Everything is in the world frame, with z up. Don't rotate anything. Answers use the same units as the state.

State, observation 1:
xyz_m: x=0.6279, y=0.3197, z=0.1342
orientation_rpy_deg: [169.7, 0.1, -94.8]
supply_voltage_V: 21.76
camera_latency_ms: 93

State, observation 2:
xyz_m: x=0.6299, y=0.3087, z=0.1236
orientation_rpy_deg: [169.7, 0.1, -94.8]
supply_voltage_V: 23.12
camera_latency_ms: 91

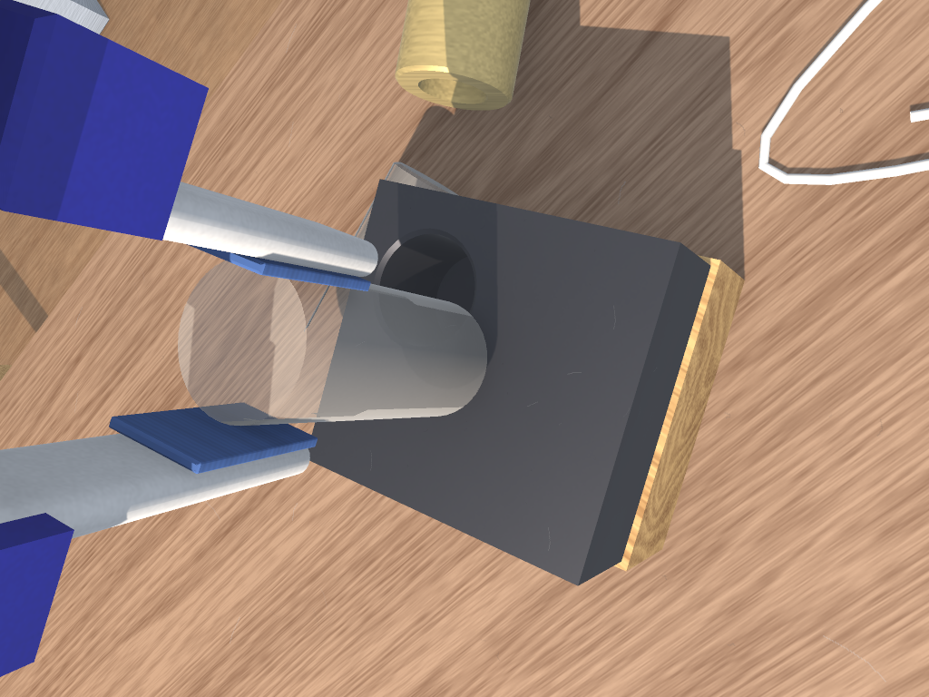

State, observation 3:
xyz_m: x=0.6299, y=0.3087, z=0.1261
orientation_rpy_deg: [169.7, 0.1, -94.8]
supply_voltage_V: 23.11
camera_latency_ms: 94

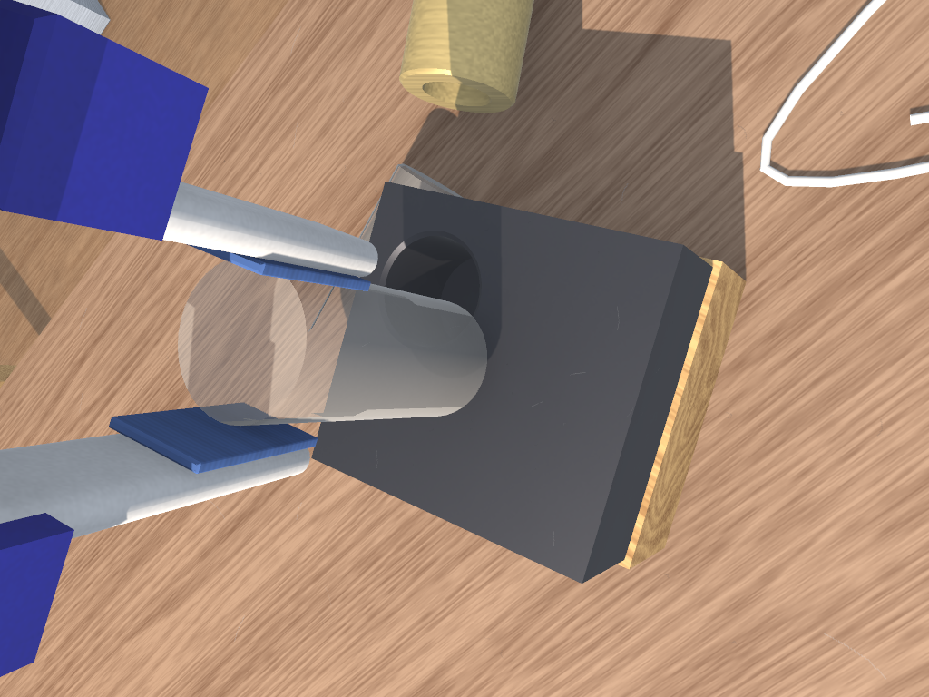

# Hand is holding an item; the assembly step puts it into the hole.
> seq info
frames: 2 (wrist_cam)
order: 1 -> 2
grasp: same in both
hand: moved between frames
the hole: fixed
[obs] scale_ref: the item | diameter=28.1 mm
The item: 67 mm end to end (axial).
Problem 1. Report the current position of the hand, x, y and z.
x=0.6299, y=0.3087, z=0.1261
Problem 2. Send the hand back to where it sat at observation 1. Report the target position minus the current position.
x=-0.0020, y=0.0110, z=0.0081
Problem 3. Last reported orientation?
[169.7, 0.1, -94.8]
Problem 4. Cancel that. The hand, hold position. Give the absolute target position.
x=0.6299, y=0.3087, z=0.1261
